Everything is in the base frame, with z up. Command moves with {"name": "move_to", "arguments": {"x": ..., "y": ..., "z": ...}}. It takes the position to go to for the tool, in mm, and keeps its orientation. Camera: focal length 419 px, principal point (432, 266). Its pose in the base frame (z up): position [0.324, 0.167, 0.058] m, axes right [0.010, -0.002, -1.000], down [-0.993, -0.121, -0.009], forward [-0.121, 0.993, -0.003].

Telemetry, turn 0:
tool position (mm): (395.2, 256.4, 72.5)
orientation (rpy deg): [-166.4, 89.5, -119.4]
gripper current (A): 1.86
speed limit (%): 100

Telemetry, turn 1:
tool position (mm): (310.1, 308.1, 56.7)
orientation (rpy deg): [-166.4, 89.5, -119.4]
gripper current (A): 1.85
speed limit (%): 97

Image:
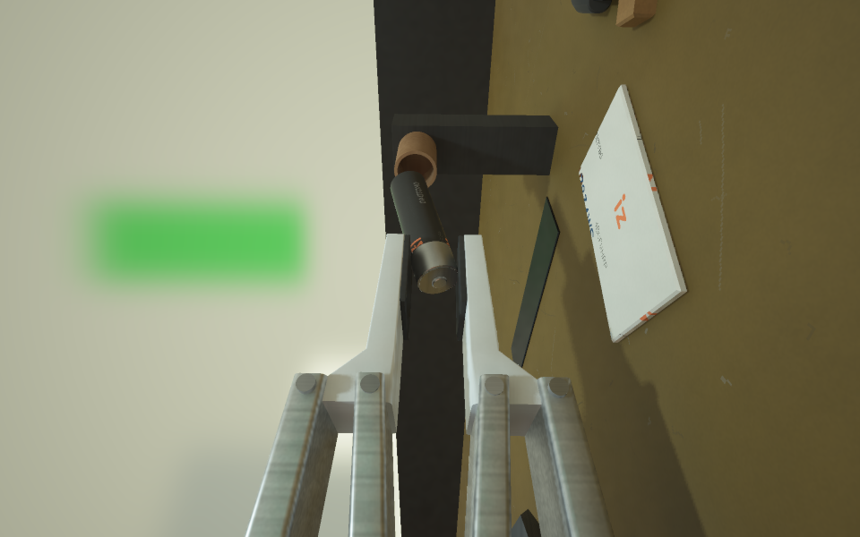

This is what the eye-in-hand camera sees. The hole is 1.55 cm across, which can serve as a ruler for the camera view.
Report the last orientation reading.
[-166.4, 89.5, -119.4]

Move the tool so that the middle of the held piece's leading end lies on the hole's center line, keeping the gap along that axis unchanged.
{"name": "move_to", "arguments": {"x": 309.9, "y": 308.2, "z": 54.2}}
